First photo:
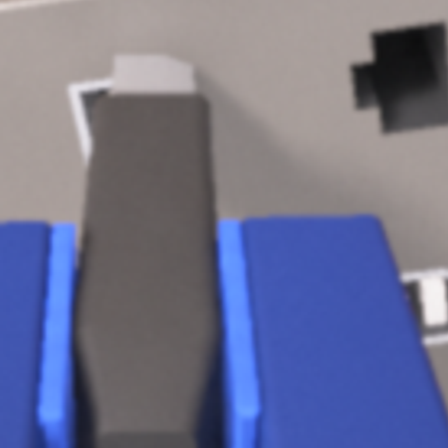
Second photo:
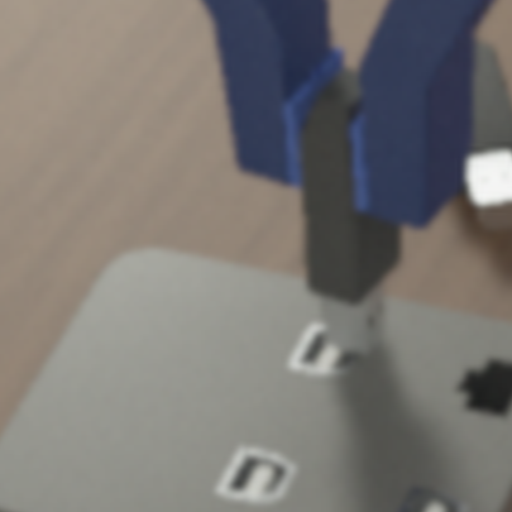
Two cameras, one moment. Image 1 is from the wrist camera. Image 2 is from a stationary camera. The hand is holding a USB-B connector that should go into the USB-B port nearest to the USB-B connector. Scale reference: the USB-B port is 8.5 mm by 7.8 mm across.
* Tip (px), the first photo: (154, 90)
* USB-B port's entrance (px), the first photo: (126, 120)
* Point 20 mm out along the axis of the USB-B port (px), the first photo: (125, 270)
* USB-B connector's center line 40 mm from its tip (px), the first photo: (148, 404)
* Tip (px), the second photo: (356, 338)
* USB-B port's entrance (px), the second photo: (328, 351)
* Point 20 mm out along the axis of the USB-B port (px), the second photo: (321, 254)
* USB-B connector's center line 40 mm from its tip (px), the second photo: (348, 124)
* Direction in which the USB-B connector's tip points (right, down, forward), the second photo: [0.08, 0.76, 0.65]
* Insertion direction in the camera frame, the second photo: [0.11, 0.69, 0.71]
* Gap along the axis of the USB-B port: 1 mm
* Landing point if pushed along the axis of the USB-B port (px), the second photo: (356, 341)
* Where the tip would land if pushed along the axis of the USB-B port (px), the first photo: (154, 87)
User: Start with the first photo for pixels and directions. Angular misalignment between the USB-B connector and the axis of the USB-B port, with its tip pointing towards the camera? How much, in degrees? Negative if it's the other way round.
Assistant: -5.3
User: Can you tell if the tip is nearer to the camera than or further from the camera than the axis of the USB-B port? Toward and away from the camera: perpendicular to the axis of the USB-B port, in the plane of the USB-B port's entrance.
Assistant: Nearer
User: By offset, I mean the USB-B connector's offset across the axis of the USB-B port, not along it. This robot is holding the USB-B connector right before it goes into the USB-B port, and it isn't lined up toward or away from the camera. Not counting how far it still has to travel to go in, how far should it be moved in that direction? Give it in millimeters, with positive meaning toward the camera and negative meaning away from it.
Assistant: -4 mm
